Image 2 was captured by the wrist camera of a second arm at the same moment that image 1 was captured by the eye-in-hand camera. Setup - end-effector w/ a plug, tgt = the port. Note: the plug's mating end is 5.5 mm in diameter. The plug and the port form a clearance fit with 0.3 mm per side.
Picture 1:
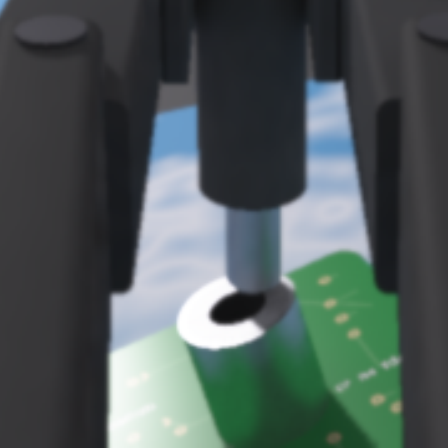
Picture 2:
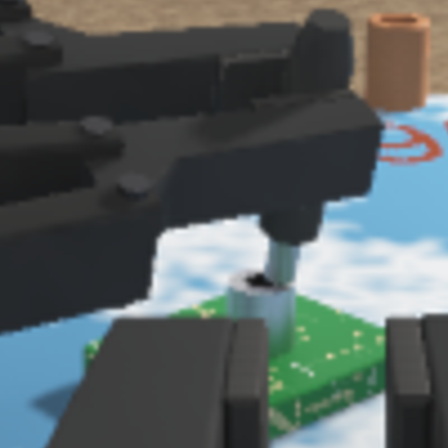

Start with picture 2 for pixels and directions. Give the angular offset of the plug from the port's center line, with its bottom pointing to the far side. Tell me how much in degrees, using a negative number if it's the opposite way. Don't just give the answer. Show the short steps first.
If it were straight, the plug would be seen about 68° from end-on
It's seen about 54° from end-on
Its top leans 68 - 54 = 14° to the near side, so its bottom points to the far side
Final answer: 14

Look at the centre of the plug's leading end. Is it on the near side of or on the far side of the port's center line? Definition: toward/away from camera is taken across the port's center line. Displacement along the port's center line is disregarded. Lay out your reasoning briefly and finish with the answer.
Picture 2: bottom at x=278, y=279, port at x=261, y=280
Picture 1: bottom at x=253, y=284, port at x=237, y=307
Let g be the gap along the axis, d the offset away from picture 2's camera, and s the offset to the right in picture 2
s ≈ 2.9 mm
In picture 2 it looks 0.4 mm out along the axis: 0.93 g + 0.38 d = 0.4
In picture 1 it looks 2.3 mm across the axis (right is positive): -0.79 d + 0.61 s = 2.3
Solving: g = 0.7 mm, d = -0.7 mm
Final answer: near side

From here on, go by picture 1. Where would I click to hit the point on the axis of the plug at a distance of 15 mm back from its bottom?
x=252, y=146

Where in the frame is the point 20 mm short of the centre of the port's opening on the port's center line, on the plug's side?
x=175, y=129

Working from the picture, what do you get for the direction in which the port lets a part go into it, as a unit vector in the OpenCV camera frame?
[0.30, 0.92, 0.26]

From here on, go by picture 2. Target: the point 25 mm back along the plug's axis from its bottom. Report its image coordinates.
x=302, y=158

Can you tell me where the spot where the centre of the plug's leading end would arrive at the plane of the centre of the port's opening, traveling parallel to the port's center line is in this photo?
x=278, y=282

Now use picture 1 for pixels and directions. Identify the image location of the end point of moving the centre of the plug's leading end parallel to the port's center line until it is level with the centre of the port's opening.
x=255, y=289

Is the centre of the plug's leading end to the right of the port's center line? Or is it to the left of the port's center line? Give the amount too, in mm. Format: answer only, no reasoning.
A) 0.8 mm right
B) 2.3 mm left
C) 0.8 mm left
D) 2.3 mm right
D

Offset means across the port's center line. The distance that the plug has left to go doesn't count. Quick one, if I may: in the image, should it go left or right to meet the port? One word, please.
left
